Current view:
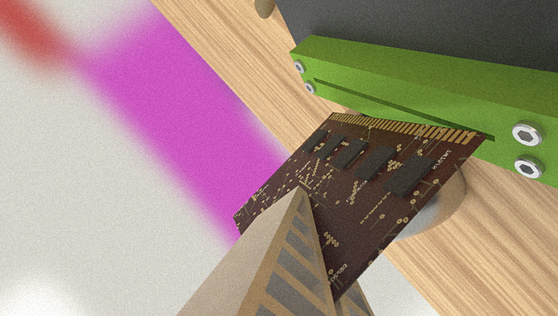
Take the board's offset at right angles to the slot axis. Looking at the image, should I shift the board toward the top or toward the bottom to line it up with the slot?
Shift it toward the top of the image.
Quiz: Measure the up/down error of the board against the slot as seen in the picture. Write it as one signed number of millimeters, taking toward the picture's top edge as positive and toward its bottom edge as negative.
-5.3 mm
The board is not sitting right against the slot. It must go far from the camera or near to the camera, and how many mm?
Far from the camera, by 2.4 mm.
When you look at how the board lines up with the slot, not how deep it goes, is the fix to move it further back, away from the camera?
Yes
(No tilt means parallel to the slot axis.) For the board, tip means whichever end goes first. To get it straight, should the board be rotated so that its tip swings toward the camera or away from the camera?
Away from the camera
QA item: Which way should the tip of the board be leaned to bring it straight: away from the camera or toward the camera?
The tip should be leaned 6° away from the camera.
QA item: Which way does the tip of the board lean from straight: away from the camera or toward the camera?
The tip leans 6° toward the camera.
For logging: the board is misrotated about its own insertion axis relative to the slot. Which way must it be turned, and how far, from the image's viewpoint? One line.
clockwise 18 degrees
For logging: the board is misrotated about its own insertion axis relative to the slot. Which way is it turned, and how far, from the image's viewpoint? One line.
counterclockwise 18 degrees
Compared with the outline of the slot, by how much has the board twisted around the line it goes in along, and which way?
Anticlockwise, 18°.
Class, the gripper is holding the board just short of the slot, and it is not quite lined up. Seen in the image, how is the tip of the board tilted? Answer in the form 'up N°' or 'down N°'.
up 4°
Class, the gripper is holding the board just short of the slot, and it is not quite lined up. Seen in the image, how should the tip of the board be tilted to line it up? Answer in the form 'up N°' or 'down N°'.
down 4°
